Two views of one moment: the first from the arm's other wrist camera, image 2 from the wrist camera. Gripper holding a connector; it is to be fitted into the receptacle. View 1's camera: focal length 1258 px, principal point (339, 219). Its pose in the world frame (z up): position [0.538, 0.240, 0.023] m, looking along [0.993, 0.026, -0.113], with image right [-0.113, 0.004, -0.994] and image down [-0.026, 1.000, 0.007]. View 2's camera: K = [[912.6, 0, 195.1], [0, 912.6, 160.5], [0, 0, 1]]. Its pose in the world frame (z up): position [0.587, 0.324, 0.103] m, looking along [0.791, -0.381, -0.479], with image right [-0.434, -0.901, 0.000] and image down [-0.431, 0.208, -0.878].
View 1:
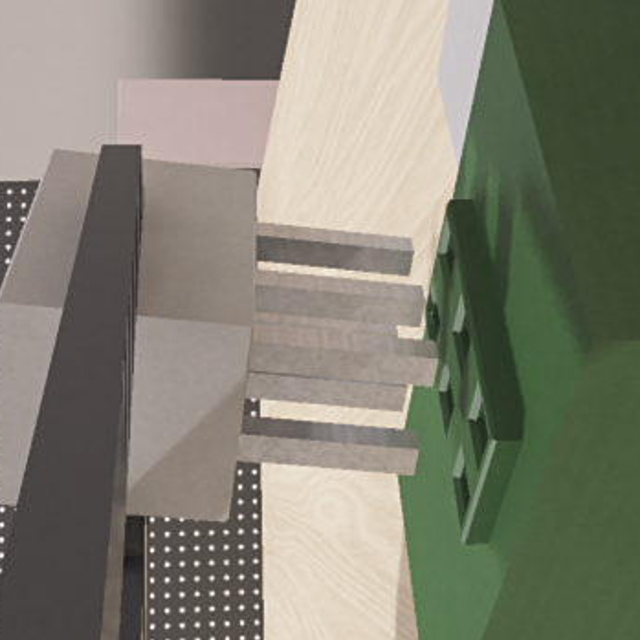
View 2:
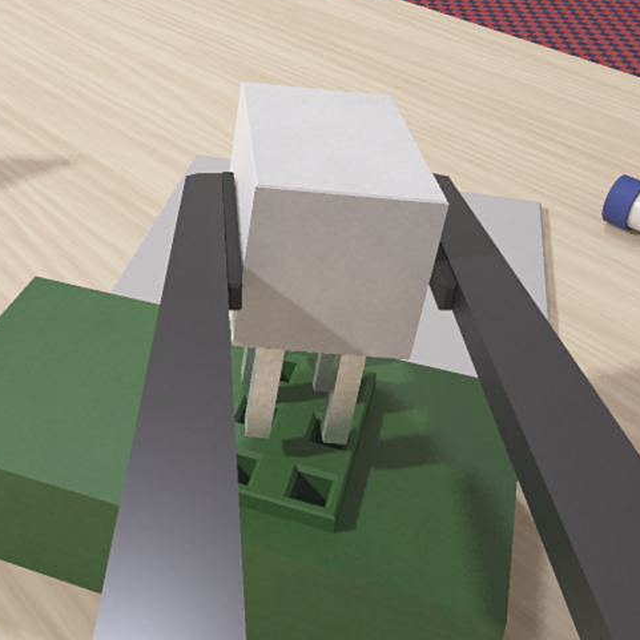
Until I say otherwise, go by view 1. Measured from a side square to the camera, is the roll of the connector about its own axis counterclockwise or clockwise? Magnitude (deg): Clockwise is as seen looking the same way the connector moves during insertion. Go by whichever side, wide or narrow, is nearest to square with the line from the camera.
32.1 degrees clockwise

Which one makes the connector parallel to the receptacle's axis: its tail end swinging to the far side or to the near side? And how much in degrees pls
0.8 degrees to the far side

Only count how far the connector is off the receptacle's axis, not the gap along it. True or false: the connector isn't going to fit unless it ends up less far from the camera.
True

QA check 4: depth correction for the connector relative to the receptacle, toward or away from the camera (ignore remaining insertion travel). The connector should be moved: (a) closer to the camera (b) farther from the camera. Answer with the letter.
a

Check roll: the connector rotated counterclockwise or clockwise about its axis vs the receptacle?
counterclockwise

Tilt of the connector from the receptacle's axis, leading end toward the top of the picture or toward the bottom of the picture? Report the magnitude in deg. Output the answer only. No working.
6.4 degrees down

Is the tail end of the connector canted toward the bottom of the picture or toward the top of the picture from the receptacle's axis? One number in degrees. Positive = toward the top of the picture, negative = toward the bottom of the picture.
6.4
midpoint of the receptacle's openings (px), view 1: (453, 368)
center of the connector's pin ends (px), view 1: (412, 349)
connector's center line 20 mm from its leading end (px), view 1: (244, 333)
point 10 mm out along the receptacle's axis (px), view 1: (367, 369)
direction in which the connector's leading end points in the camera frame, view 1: [0.99, 0.11, 0.11]
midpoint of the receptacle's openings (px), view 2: (293, 421)
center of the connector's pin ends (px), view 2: (287, 381)
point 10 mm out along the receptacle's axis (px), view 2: (296, 374)
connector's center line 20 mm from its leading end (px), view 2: (306, 281)
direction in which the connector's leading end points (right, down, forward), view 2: [-0.10, 0.90, 0.43]
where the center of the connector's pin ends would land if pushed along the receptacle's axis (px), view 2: (286, 399)
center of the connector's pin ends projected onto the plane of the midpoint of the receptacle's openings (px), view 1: (445, 349)

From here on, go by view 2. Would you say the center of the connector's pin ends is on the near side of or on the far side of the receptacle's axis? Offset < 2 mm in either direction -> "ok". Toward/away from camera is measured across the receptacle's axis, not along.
far side

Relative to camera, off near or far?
Far
